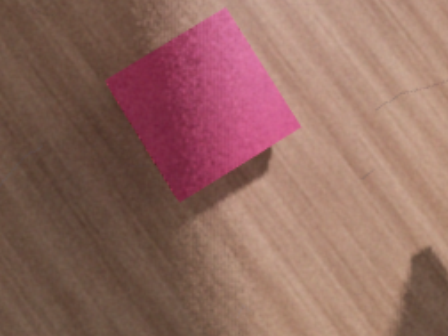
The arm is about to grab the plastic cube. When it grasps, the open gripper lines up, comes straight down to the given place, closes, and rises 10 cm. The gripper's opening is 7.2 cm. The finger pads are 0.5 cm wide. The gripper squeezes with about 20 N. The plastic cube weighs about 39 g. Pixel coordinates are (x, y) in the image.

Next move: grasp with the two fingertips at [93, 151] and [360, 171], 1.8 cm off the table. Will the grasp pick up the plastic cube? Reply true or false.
false
